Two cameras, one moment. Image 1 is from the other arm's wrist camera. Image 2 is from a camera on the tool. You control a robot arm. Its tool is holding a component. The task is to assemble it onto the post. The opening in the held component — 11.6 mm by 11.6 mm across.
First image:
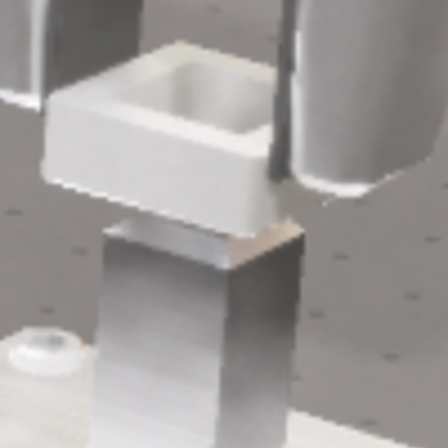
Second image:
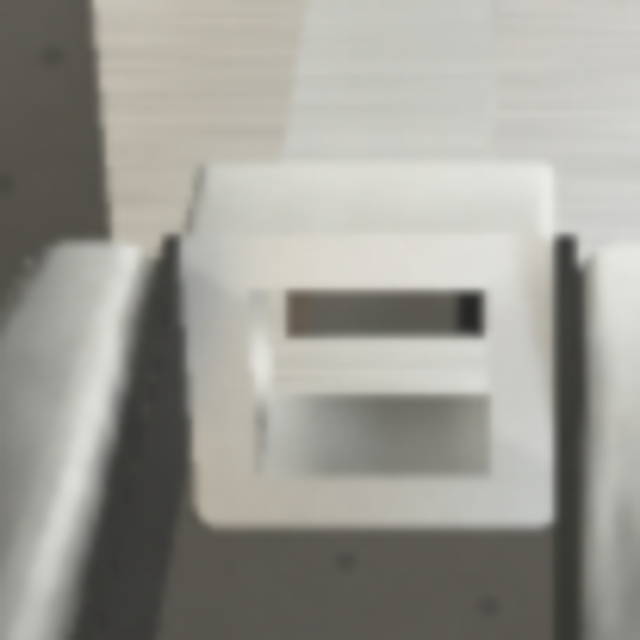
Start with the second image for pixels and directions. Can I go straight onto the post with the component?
Yes. It's lined up and straight, so push it straight on.
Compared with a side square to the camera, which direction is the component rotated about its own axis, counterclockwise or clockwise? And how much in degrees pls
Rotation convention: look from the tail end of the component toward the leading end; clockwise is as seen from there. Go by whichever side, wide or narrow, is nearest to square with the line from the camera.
counterclockwise, 6°
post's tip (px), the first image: [207, 212]
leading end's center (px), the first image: [209, 178]
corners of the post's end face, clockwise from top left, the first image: [135, 212], [191, 186], [279, 212], [224, 239]
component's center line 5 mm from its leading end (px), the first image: [215, 113]
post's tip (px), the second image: [382, 275]
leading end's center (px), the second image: [379, 304]
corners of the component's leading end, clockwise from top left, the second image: [194, 159], [554, 159], [554, 442], [212, 442]
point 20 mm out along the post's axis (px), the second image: [355, 545]
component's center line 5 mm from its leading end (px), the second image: [373, 367]
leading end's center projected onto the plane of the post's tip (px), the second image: [382, 272]
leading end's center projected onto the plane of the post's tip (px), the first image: [206, 213]
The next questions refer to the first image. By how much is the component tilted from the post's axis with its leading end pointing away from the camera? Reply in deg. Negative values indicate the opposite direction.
0
